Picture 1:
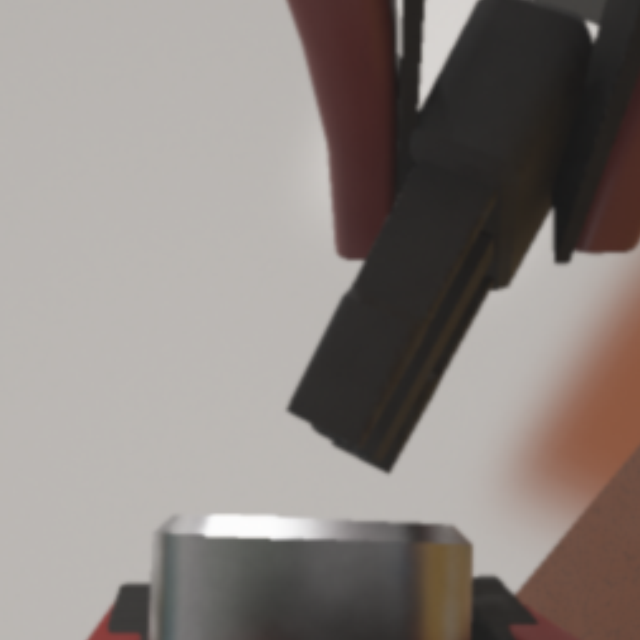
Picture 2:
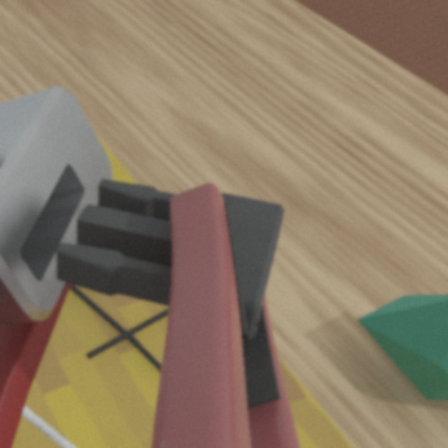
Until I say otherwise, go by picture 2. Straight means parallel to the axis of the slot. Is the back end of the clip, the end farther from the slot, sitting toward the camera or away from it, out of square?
Away from it
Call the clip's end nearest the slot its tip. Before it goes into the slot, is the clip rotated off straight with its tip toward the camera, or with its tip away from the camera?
It's rotated with its tip toward the camera.
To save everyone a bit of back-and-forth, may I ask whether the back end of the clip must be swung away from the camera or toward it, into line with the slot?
Toward
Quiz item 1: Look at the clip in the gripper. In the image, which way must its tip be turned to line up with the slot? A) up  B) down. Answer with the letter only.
B
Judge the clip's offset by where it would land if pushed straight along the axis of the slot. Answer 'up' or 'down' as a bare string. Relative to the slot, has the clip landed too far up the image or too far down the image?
down
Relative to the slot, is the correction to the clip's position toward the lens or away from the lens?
Away from the lens
